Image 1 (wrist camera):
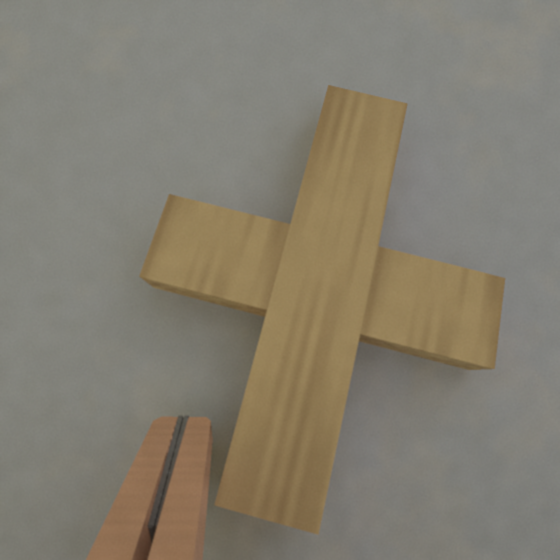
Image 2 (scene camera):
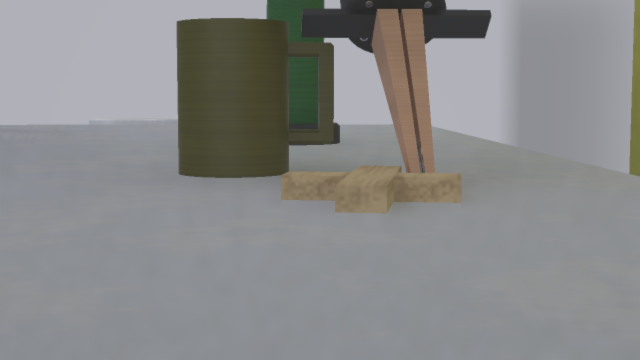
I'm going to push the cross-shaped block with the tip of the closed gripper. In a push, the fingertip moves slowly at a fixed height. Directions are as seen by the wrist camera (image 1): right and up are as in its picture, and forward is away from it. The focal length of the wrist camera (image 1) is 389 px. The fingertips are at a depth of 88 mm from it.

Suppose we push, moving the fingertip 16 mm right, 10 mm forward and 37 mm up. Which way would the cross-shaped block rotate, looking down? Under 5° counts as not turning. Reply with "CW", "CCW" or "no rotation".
CW

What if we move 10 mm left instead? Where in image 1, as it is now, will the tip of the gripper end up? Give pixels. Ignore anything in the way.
[142, 424]
